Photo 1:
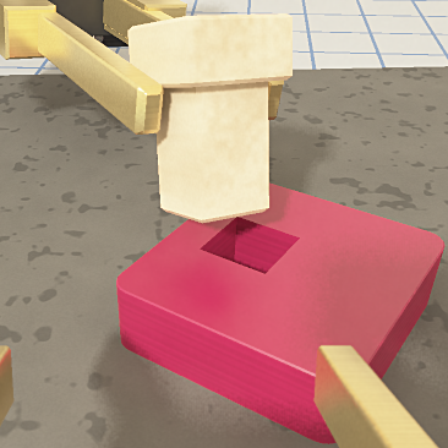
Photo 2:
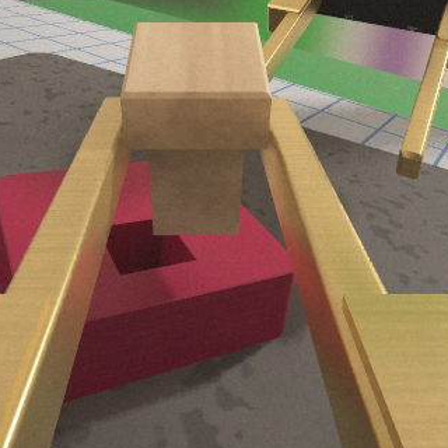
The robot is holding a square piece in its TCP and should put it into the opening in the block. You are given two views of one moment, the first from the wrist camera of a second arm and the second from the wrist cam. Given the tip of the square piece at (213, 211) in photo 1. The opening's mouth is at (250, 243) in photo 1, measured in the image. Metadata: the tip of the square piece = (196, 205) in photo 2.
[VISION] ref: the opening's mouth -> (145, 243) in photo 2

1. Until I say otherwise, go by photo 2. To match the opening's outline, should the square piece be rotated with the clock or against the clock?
against

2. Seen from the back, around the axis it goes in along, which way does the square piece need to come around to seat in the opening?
Counterclockwise

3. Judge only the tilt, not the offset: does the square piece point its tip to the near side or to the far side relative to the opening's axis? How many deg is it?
19° to the far side

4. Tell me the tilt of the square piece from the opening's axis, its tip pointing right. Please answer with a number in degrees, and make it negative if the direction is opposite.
6

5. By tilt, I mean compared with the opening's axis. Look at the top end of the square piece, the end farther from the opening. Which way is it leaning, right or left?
Left
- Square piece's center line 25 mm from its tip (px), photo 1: (210, 123)
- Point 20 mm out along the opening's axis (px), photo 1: (254, 186)
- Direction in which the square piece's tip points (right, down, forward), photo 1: [0.06, 0.94, 0.32]
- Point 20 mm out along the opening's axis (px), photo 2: (152, 182)
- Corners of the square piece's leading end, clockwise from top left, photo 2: (162, 179), (229, 179), (233, 234), (158, 234)
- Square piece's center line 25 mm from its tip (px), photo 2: (196, 139)
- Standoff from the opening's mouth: 15 mm
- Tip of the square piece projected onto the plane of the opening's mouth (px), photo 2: (189, 250)
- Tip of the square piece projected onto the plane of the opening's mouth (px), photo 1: (212, 253)
